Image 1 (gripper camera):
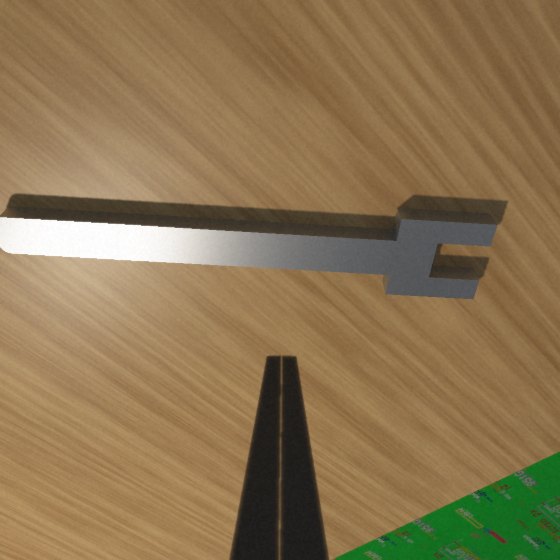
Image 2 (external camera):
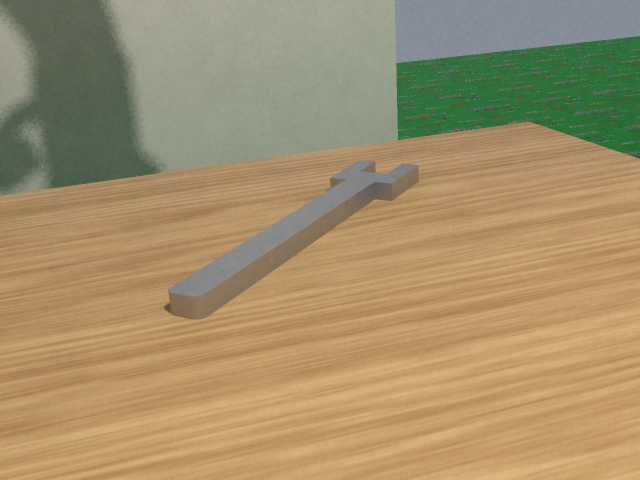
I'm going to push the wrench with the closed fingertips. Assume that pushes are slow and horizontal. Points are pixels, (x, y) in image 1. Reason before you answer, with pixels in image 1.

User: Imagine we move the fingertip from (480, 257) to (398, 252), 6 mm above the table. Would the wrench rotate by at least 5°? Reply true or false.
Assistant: Center of mass: (266, 244)
The line of the push goes through the center of mass.
That leaves almost no lever to turn it.
Answer: false
